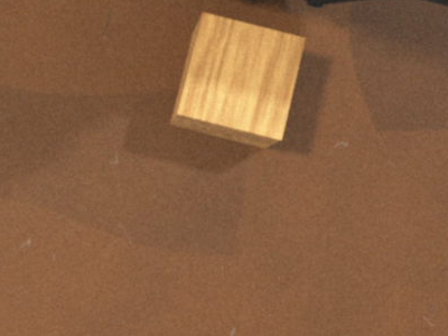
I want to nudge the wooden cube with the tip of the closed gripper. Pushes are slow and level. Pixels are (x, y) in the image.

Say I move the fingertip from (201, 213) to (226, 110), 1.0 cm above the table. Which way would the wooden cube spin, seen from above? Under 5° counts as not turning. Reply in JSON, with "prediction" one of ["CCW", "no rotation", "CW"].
{"prediction": "no rotation"}
